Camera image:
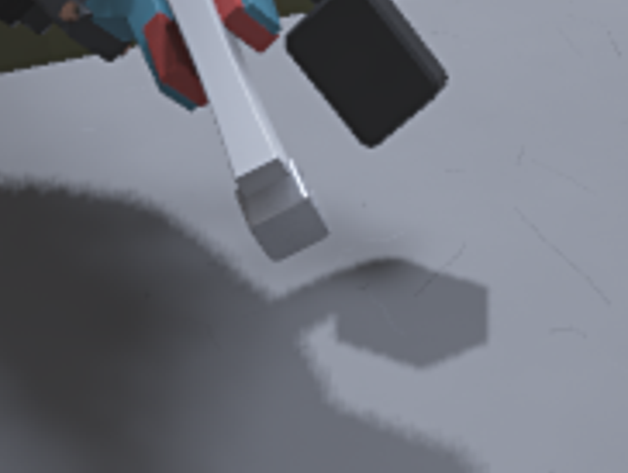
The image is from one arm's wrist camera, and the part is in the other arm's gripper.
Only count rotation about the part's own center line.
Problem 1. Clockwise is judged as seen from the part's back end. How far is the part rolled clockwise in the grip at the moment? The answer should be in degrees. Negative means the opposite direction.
-20
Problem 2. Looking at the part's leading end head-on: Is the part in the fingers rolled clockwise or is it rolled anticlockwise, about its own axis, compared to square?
clockwise
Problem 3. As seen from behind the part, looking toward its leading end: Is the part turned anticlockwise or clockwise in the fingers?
anticlockwise
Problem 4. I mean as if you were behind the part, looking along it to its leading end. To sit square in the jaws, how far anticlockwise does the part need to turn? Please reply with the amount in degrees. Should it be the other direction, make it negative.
-20
